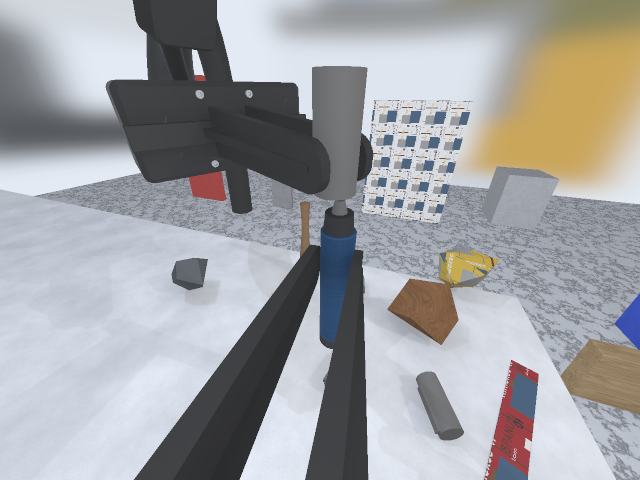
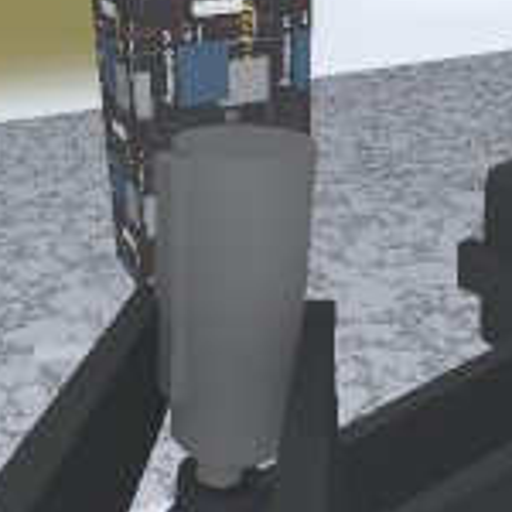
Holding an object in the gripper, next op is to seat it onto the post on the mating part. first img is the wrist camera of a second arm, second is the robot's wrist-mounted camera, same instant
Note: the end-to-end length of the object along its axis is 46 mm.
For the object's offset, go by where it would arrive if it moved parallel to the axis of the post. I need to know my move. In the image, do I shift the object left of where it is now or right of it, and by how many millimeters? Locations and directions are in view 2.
Left of it, 1.9 mm
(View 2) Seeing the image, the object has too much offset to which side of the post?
The right
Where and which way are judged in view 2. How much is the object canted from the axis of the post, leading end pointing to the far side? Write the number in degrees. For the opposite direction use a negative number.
-1
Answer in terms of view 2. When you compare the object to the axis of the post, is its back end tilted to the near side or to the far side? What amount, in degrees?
1 degree to the far side
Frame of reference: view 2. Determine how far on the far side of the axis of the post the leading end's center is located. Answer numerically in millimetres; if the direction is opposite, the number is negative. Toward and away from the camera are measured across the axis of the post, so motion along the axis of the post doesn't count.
-2.2
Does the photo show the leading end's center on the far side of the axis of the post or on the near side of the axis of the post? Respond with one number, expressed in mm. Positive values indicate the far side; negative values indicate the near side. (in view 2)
-2.2
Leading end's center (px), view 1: (334, 192)
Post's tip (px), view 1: (340, 199)
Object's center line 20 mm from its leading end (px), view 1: (336, 145)
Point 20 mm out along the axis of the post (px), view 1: (342, 154)
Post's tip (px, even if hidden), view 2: (219, 440)
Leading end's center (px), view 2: (232, 430)
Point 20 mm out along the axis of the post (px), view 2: (222, 329)
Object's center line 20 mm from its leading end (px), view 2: (237, 314)
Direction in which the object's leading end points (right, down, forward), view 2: [-0.01, 0.92, 0.39]
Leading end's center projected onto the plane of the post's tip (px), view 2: (231, 448)
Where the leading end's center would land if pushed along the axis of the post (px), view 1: (333, 199)
